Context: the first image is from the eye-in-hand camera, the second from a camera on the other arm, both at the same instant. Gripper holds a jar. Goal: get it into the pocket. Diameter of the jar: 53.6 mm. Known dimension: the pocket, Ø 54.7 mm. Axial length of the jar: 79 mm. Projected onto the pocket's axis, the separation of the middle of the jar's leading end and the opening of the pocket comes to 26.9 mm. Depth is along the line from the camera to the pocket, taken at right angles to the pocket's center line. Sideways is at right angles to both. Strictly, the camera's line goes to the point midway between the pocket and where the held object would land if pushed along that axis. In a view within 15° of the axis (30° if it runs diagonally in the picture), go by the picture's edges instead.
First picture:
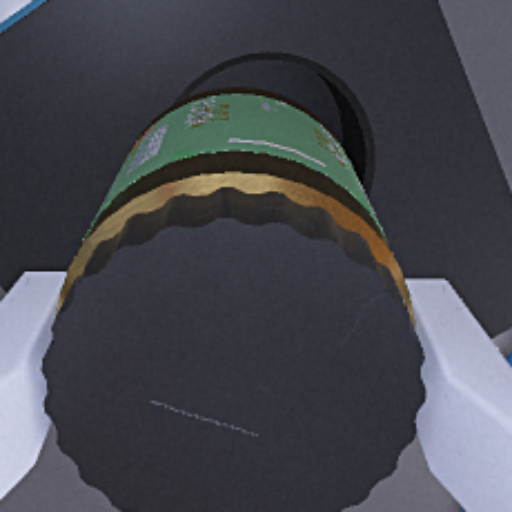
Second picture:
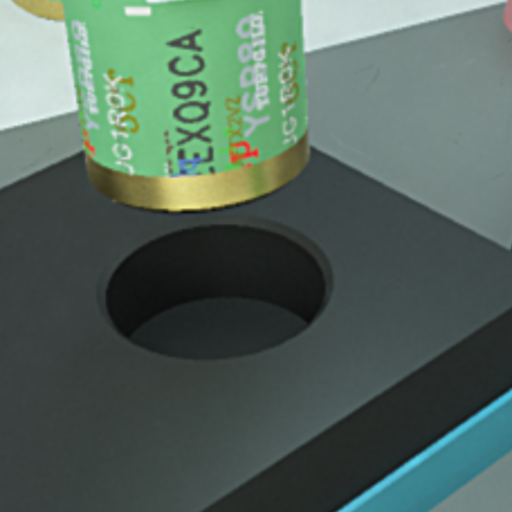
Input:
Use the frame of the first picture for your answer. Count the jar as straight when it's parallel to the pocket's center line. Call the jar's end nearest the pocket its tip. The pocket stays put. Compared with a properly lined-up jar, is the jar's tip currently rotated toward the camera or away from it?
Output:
The tip is rotated 3° away from the camera.

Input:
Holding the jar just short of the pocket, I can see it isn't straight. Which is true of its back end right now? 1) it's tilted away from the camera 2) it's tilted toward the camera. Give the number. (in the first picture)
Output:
2

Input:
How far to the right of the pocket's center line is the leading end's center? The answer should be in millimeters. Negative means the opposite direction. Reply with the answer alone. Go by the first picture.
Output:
-9.9

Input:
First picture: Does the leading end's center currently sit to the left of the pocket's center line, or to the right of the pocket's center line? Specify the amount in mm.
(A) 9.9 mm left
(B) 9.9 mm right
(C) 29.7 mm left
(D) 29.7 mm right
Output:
A

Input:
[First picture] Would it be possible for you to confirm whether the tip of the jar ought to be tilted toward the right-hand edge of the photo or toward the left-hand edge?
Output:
It ought to be tilted toward the left-hand edge.

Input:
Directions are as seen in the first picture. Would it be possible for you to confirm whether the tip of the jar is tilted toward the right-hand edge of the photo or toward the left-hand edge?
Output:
It is tilted toward the right-hand edge.
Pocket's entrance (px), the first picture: [266, 172]
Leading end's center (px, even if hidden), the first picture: [237, 209]
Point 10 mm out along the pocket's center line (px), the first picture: [272, 184]
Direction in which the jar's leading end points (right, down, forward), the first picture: [0.00, -0.50, 0.87]
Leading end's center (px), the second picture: [198, 166]
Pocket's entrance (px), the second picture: [213, 281]
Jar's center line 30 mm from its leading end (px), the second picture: [186, 48]
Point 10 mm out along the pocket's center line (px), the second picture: [211, 248]
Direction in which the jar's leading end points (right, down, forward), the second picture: [0.11, 0.88, 0.46]
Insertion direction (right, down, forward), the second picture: [0.10, 0.81, 0.57]
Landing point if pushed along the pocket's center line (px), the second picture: [206, 256]
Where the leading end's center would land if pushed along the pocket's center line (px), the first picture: [224, 175]

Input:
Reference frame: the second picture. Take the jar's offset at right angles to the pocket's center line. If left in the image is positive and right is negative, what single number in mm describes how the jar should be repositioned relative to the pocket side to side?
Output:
-1.3 mm

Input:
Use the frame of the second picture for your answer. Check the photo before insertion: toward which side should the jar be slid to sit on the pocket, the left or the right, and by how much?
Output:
The right, 1.3 mm
